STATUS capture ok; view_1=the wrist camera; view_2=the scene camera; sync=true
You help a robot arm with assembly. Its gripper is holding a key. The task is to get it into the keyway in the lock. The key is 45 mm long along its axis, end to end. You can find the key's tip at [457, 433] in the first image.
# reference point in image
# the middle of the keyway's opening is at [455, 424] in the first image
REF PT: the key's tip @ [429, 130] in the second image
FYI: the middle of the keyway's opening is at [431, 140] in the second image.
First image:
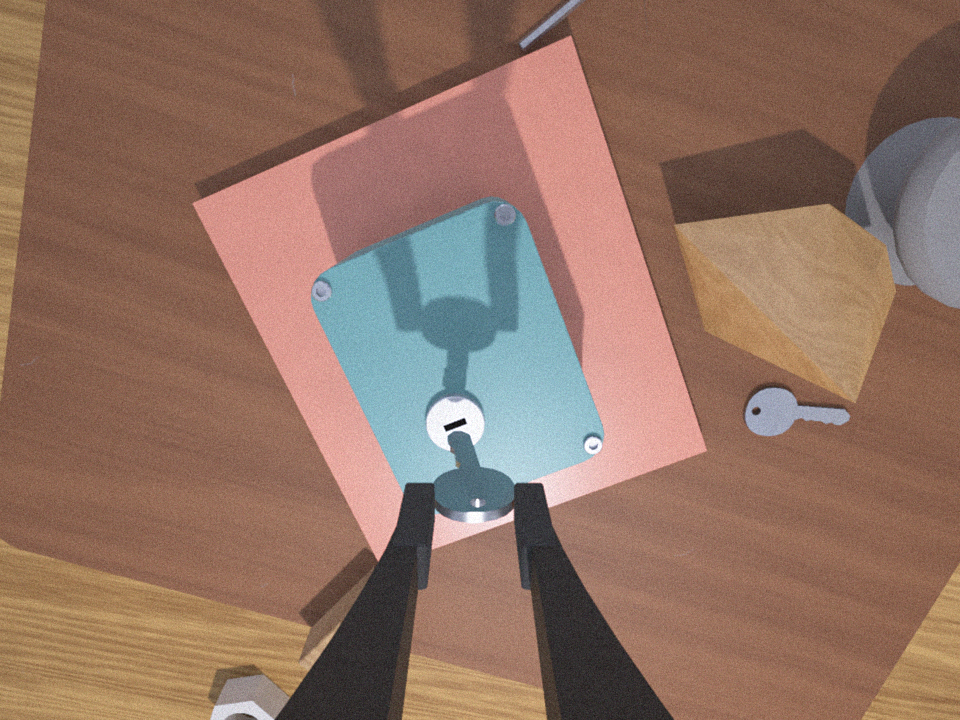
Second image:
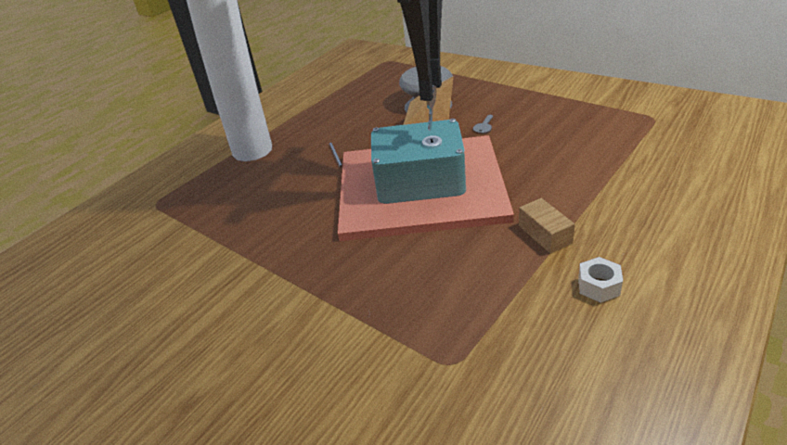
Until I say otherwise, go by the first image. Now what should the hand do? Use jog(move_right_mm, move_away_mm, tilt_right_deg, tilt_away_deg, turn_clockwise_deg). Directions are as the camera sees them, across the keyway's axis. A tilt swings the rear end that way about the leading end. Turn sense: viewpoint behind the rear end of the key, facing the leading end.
jog(-0.8, 1.6, -9, -4, -22)
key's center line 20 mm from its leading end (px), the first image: [466, 465]
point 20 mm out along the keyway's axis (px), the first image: [453, 449]
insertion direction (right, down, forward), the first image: [0.00, -0.29, 0.96]
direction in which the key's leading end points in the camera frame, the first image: [-0.15, -0.37, 0.92]
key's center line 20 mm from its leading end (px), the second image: [430, 111]
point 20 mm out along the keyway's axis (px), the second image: [430, 123]
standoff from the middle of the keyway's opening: 11.0 mm
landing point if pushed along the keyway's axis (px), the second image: [430, 140]
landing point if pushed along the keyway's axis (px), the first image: [457, 420]
